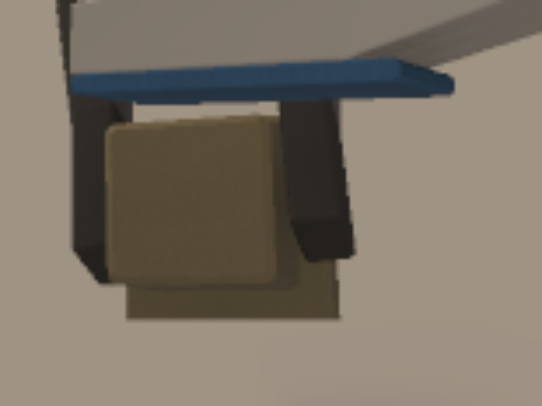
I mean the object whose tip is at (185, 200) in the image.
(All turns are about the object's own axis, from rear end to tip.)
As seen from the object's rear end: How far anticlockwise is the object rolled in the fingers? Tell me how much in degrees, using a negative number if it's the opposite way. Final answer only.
+5.5
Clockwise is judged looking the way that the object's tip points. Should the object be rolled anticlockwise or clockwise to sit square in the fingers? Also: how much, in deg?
Clockwise, 5.5°
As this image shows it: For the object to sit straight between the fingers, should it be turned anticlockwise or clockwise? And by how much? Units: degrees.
Anticlockwise, 5.5°
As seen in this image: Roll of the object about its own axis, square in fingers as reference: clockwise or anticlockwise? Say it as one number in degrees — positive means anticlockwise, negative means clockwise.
-5.5
